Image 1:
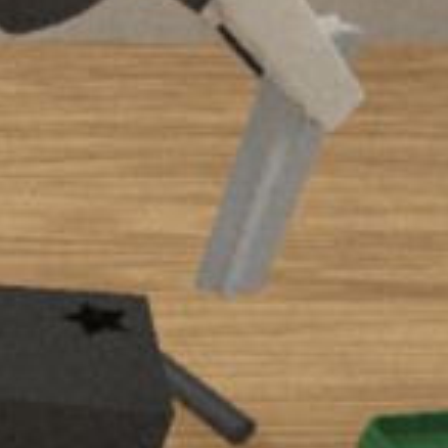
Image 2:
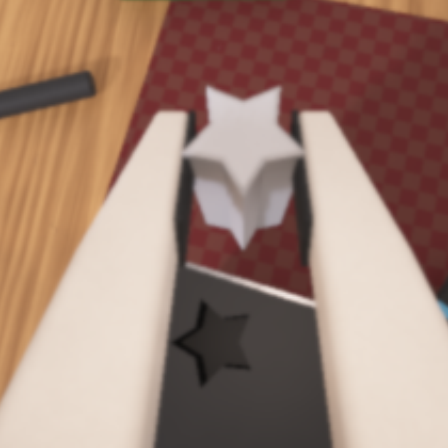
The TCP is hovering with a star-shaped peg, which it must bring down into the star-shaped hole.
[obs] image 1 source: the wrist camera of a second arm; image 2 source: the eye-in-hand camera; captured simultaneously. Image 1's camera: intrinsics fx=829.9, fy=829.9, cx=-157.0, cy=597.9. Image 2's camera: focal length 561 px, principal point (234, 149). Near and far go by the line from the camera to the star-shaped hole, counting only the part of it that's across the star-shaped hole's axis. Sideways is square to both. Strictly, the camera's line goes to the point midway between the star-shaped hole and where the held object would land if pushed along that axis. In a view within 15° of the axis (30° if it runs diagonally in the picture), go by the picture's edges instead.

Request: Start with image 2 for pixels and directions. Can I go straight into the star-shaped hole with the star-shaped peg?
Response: No. Tilt the star-shaped peg's tail end 3° left, pivoting on its tip. Roll it 17° clockwise, as seen from its tail end. Shift the star-shaped peg 8.4 mm left and 32.1 mm down in the image. Then guide it straight in.
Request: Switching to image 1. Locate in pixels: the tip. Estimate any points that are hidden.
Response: (224, 285)
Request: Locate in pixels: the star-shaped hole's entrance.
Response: (97, 319)
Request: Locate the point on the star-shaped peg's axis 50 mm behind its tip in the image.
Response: (295, 90)
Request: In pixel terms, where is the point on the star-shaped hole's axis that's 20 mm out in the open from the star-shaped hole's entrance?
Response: (113, 253)
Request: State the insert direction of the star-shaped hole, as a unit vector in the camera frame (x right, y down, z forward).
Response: [-0.01, 0.69, 0.72]
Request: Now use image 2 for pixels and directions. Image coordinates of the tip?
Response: (243, 212)
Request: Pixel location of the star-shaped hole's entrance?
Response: (214, 342)
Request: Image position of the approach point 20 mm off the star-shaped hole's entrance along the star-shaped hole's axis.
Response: (206, 342)
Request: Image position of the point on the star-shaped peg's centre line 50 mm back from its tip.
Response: (243, 158)
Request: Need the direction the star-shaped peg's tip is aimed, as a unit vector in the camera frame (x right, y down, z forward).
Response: [0.01, 0.30, 0.95]
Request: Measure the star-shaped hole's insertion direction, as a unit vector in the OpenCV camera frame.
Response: [0.06, 0.32, 0.95]
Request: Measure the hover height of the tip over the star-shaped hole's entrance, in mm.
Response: 12.4 mm
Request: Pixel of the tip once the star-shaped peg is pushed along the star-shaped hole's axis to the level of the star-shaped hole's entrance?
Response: (245, 221)
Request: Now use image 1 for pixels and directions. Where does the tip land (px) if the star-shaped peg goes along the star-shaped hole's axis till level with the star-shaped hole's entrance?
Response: (210, 325)
